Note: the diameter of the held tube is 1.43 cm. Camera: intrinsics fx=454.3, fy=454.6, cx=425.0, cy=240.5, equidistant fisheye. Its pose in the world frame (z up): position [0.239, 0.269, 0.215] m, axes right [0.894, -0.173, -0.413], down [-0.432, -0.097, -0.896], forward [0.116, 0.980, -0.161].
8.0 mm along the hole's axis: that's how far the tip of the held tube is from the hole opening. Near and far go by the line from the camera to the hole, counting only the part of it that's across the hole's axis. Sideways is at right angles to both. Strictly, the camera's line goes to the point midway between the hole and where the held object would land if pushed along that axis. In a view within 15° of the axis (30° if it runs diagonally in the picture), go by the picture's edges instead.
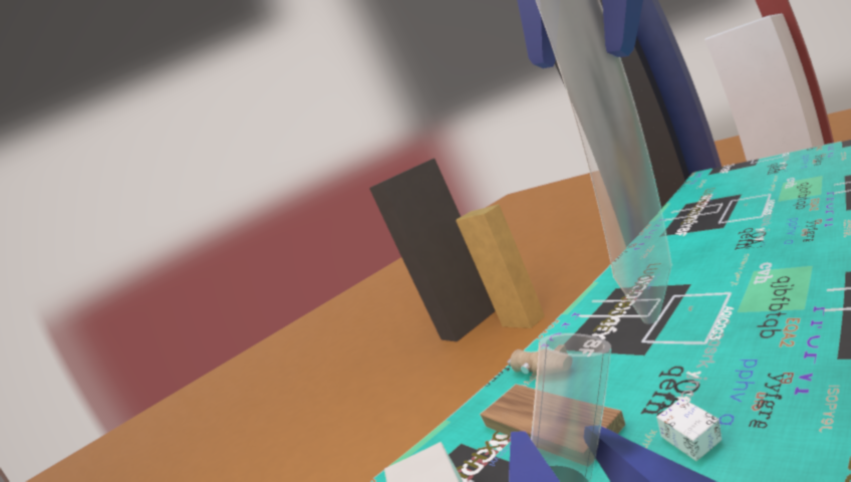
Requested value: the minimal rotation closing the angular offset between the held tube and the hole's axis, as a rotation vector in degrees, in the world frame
[2, 16, -1]
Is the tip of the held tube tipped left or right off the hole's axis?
right
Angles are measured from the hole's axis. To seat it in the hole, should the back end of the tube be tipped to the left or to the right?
right
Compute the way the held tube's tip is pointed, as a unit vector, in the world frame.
[-0.16, -0.04, -0.99]
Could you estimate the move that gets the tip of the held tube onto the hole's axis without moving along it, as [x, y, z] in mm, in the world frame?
[-13.0, 12.0, 6.0]
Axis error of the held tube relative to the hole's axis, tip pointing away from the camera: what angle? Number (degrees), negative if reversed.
7
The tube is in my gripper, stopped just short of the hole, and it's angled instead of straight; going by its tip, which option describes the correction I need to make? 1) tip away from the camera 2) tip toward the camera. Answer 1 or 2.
2
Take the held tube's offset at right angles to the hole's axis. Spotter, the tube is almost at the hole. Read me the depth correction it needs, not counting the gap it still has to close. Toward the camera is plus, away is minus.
-1.8 mm
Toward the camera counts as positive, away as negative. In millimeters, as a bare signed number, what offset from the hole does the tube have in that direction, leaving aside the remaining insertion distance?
1.8
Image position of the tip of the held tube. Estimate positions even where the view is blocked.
(650, 320)
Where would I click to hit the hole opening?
(575, 344)
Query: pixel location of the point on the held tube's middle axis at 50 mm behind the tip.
(605, 113)
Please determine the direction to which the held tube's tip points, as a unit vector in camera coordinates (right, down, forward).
[0.28, 0.96, 0.10]
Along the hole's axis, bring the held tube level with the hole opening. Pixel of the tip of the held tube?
(647, 352)
